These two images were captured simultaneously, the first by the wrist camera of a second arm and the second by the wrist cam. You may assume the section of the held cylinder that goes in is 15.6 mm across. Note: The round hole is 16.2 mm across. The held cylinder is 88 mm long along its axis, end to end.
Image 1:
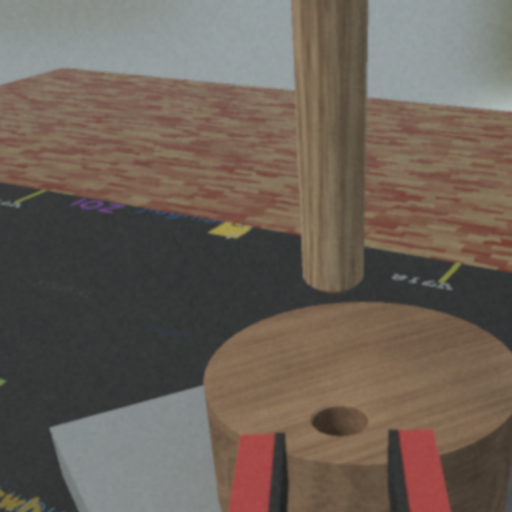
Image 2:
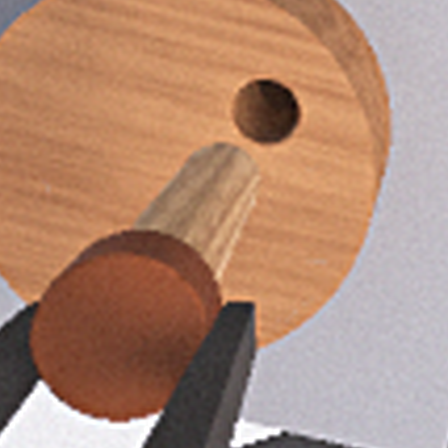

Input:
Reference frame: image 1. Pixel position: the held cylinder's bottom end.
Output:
(333, 280)

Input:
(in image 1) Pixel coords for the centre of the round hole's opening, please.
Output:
(340, 419)

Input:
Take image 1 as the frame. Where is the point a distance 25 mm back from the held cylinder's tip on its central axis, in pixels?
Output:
(332, 188)

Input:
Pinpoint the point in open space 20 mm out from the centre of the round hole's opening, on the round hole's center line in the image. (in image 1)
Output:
(339, 357)

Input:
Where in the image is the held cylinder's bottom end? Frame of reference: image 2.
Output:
(222, 179)

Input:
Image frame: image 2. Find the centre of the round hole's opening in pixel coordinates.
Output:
(264, 112)

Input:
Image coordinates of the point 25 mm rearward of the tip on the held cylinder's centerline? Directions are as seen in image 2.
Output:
(202, 209)

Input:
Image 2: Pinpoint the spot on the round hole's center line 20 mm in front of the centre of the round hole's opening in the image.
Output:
(246, 137)

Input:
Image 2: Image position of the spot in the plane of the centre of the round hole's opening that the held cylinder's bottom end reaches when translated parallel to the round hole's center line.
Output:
(265, 120)

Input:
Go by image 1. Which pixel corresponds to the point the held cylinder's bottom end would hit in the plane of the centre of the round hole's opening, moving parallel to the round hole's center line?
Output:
(335, 416)

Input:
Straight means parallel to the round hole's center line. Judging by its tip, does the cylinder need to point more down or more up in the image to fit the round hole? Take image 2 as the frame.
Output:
up

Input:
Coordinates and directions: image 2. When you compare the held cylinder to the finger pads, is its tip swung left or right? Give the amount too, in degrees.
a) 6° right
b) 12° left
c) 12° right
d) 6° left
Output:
d

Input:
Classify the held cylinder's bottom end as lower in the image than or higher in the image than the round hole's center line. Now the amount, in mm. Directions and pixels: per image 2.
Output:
Lower, 2 mm

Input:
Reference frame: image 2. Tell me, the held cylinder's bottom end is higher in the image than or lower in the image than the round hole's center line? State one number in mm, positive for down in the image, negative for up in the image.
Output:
2

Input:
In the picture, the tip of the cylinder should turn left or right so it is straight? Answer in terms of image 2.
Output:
right

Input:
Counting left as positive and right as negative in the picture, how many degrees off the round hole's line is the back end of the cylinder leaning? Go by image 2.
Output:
-6°

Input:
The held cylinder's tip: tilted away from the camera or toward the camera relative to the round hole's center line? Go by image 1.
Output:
Away

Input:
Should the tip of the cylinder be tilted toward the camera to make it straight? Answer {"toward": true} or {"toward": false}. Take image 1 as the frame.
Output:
{"toward": true}
